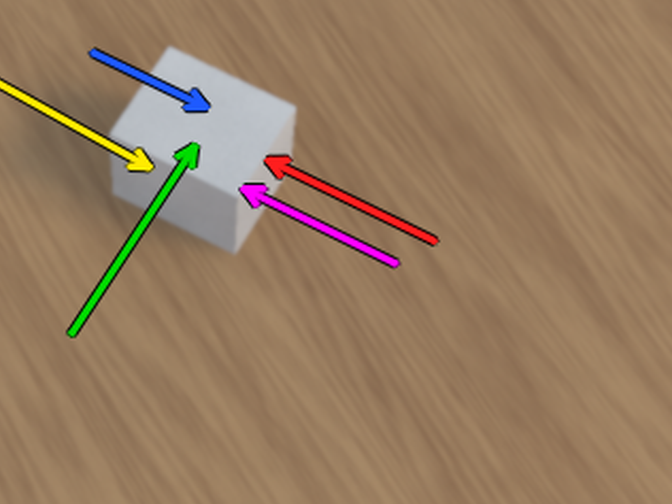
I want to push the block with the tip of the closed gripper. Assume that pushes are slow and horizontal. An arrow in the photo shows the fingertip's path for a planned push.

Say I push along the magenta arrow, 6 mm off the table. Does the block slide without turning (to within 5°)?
Yes.

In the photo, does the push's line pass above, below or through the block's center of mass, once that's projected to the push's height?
Through it

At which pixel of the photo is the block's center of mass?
[202, 151]

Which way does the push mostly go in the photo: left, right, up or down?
left

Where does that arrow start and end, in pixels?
From [395, 263] to [244, 189]
